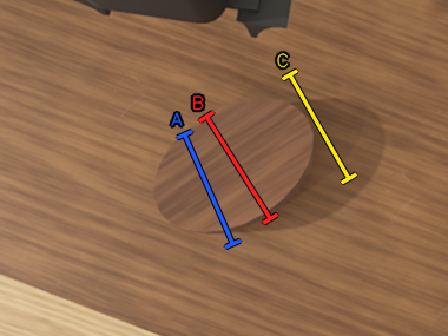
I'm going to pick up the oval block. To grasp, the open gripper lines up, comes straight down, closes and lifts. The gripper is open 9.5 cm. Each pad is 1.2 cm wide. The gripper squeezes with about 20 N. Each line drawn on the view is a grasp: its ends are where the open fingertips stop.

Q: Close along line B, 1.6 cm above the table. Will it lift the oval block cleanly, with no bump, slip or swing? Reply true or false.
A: true
